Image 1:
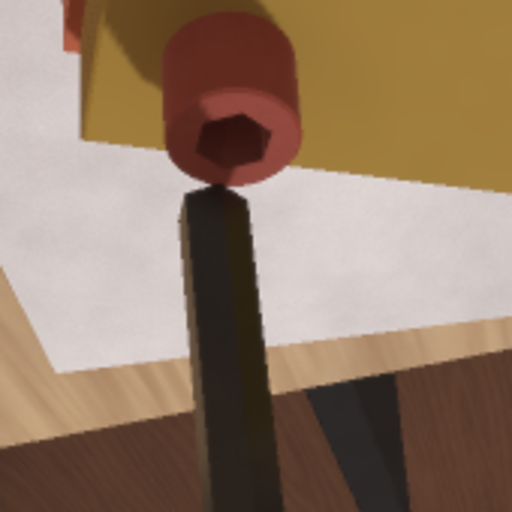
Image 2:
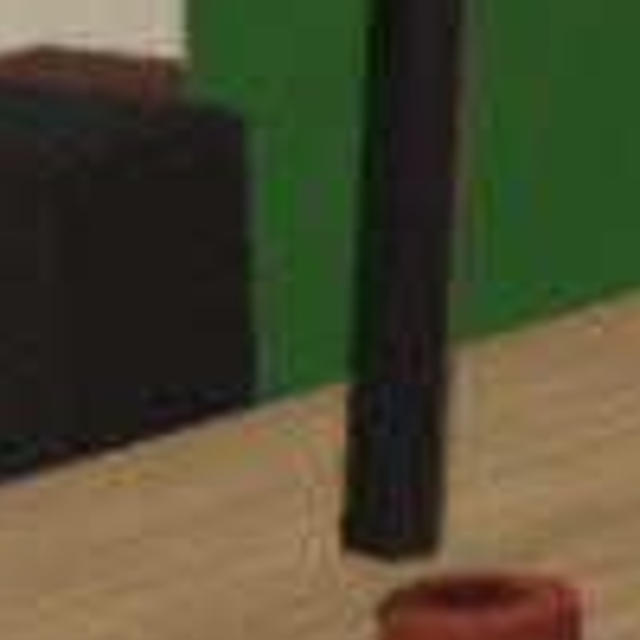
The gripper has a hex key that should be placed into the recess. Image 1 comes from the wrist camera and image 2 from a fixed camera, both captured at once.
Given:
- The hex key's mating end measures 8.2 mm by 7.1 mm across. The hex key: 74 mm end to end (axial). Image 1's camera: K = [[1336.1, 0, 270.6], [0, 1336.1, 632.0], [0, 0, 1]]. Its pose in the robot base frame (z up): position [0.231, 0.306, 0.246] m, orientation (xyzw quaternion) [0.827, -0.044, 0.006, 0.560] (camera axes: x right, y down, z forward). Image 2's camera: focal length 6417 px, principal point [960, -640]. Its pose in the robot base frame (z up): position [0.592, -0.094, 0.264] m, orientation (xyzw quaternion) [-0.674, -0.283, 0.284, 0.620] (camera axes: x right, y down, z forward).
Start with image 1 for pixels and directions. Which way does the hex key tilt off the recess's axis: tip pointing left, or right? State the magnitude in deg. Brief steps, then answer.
Tip at [212, 207]
30 mm back along its center line: [234, 428]
If it were straight, that would be at [225, 442]
The difference has a component of 10.5 px right
At about 9.82 px/mm, that's 10.5 / 9.82 = 1.1 mm
Its tail end leans asin(1.1 / 30) = 2° that way, so its tip points left
Answer: 2° left
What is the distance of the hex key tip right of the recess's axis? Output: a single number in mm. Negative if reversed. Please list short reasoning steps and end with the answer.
Tip at [212, 207], recess at [233, 142]
Gap along the axis ≈ 3.9 mm
Pushed straight in, it lands at [211, 178]
Its miss has a component of 24.6 px left
Scale that way ≈ 9.07 px/mm
Offset = 24.6 / 9.07 = 2.7 mm
Answer: -2.7
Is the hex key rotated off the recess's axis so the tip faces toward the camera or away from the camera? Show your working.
Tip at [212, 207]
30 mm back along its center line: [234, 428]
If it were straight, that would be at [225, 442]
The difference has a component of 12.6 px toward the camera
At about 5.01 px/mm, that's 12.6 / 5.01 = 2.5 mm
Its tail end leans asin(2.5 / 30) = 5° that way, so its tip points away from the camera
Answer: Away
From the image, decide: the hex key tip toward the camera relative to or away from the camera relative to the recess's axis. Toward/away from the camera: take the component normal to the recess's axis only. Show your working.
Image 1: tip at [212, 207], recess at [233, 142]
Image 2: tip at [391, 551], recess at [477, 596]
Let g be the gap along the axis, d the offset away from image 1's camera, and s the offset to the right in image 1
s ≈ -2.7 mm
In image 1 it looks 6.6 mm out along the axis: 0.74 g + 0.67 d + 0.01 s = 6.6
In image 2 it looks 3.5 mm out along the axis: 0.97 g - 0.14 d - 0.21 s = 3.5
Solving: g = 3.8 mm, d = 5.7 mm
Answer: Away
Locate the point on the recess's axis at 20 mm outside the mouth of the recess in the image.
[243, 295]
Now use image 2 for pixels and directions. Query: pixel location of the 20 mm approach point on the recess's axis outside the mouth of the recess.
[467, 327]
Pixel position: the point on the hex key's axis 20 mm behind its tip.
[405, 280]
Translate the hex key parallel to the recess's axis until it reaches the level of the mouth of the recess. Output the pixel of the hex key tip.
[393, 604]
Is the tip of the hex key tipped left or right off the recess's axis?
Left
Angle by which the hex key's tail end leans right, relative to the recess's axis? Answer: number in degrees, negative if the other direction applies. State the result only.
+5
